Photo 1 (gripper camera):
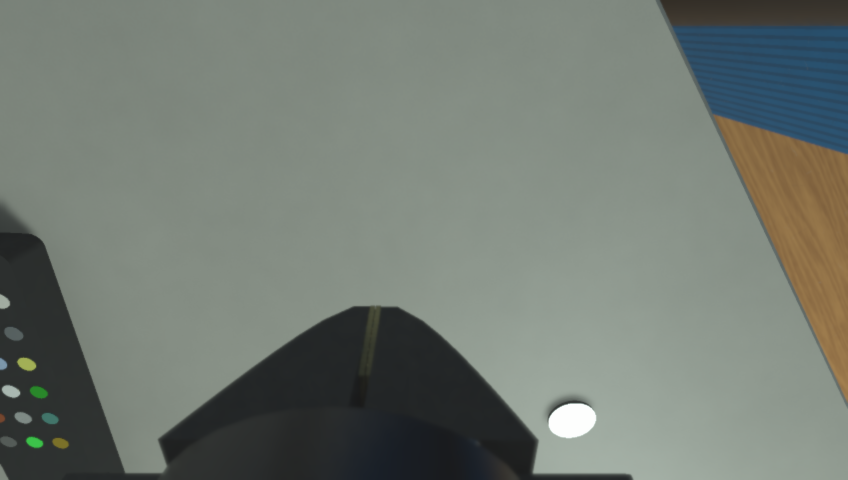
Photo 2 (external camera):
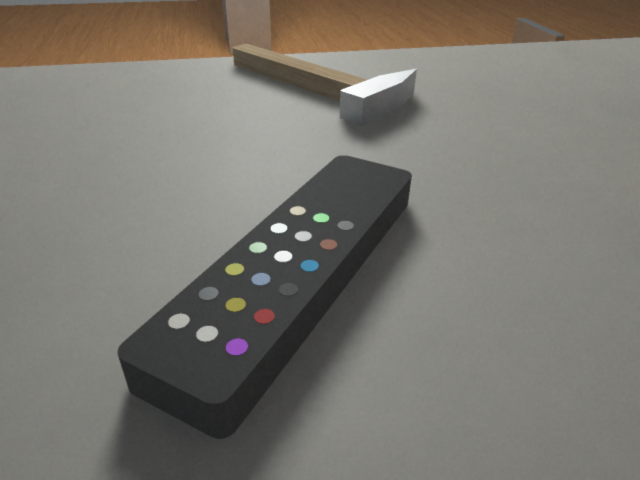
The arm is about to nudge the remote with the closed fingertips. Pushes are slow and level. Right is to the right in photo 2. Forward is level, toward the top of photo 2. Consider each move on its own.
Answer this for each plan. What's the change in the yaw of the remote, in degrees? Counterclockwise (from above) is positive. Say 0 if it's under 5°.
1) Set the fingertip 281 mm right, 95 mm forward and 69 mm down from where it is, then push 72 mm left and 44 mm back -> 11
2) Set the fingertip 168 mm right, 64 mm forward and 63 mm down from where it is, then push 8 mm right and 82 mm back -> 9
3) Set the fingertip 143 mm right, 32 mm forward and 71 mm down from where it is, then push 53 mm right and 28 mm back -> 0
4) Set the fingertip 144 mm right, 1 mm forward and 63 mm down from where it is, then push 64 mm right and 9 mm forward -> 0
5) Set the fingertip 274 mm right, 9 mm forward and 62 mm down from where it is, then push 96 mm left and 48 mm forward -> 40
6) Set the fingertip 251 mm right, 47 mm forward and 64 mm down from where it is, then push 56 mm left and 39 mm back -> 14
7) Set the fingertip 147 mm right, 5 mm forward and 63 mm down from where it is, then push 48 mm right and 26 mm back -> 30
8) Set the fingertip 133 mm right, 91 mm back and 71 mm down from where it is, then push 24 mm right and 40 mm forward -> 0
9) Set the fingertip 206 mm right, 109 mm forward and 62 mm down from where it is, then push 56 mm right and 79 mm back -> -36
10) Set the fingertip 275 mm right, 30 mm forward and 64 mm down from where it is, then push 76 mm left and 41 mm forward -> 31
